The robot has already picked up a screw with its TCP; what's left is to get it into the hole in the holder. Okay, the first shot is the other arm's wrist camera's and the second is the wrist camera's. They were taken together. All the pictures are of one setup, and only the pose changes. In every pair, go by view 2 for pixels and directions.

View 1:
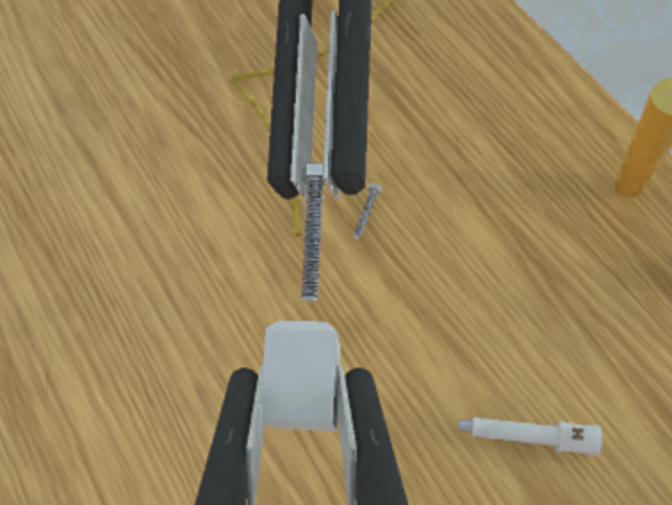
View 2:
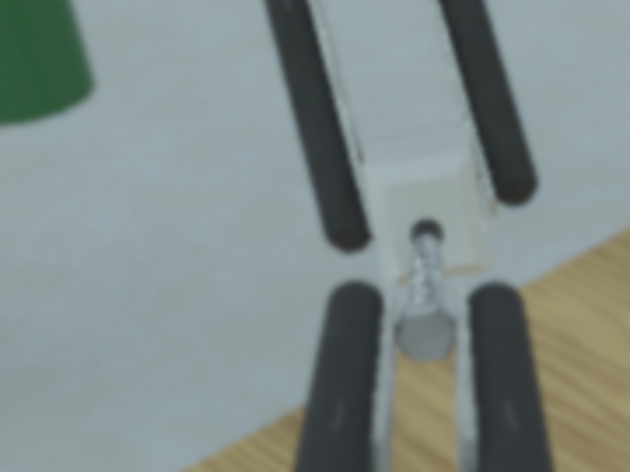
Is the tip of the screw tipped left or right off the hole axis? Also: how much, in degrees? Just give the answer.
0°
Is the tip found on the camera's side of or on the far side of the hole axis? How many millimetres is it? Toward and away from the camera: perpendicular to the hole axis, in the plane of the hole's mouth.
0.0 mm
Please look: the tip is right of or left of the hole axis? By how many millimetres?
0.0 mm
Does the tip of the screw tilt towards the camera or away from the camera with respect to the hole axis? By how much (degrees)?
0°

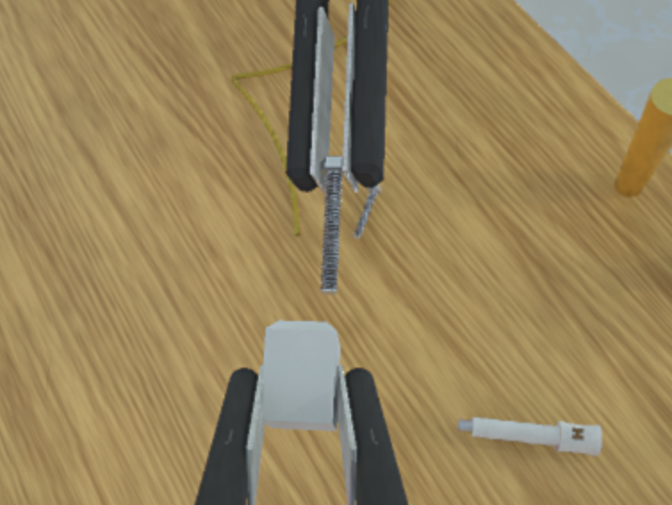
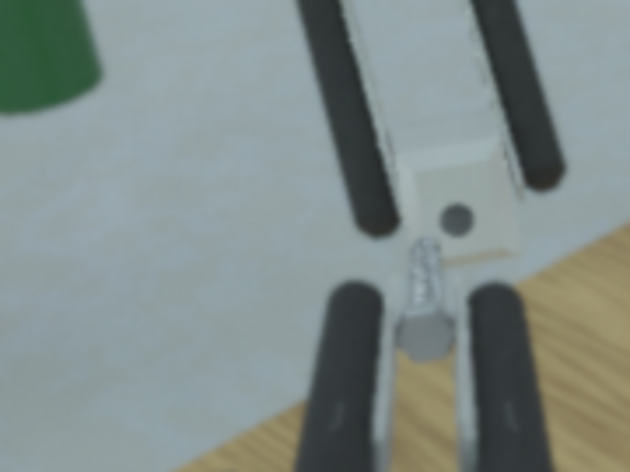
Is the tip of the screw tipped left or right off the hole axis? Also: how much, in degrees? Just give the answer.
0°
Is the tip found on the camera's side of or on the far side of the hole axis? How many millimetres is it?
Far side, 1.1 mm
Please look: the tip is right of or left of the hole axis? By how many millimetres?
Left, 4.1 mm
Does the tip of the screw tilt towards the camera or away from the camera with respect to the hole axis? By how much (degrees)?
0°

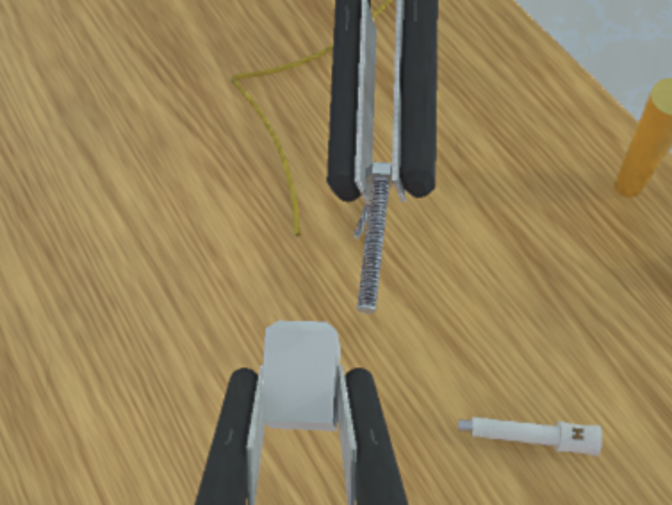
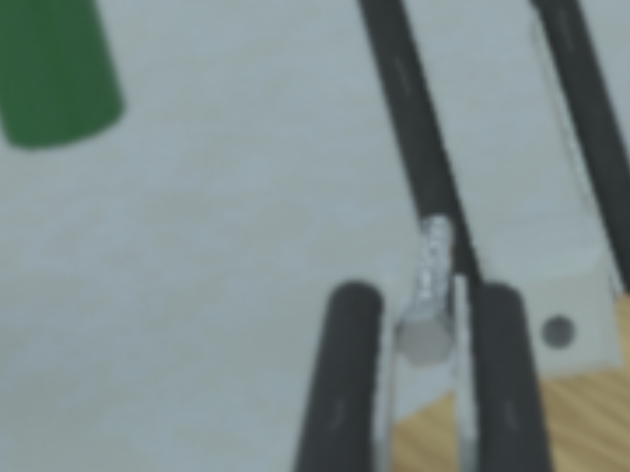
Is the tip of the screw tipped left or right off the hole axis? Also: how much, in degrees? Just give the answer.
Right, 4°
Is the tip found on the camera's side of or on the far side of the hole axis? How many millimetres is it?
Camera's side, 16.3 mm
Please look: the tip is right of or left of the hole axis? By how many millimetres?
Left, 13.5 mm
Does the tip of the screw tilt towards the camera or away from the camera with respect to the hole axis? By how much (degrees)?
Towards, 6°

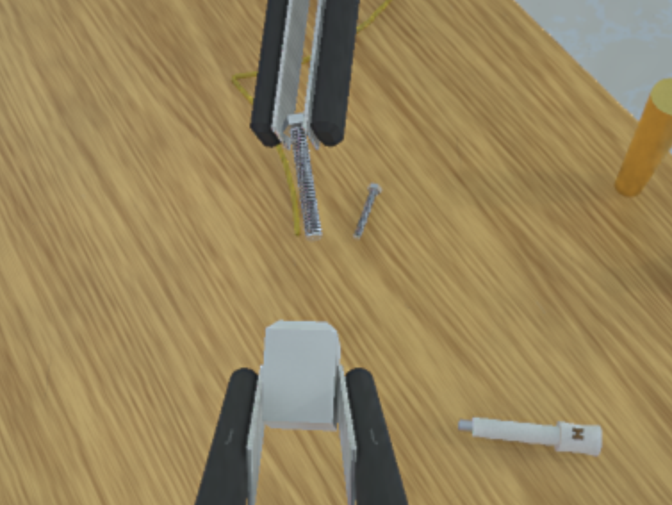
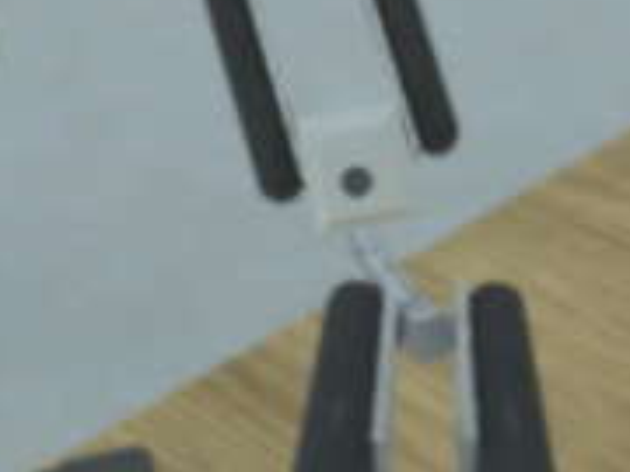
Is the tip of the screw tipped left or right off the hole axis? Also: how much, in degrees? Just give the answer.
Left, 11°
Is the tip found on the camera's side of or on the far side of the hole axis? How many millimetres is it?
Far side, 1.3 mm
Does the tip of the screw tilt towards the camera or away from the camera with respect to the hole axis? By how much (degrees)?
Towards, 4°

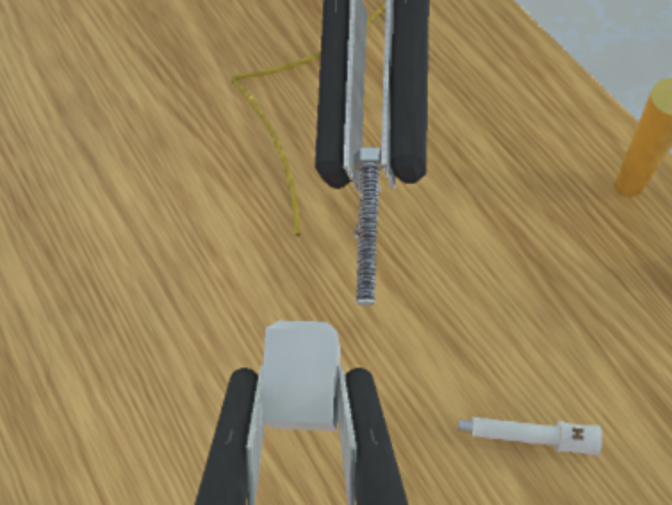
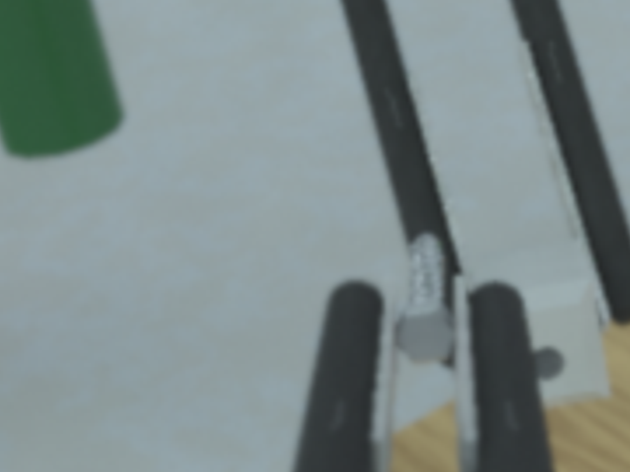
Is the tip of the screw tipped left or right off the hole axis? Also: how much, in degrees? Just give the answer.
0°
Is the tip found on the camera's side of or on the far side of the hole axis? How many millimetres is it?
Camera's side, 17.8 mm
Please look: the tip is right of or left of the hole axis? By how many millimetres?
Left, 13.9 mm
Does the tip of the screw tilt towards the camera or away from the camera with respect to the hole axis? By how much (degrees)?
0°
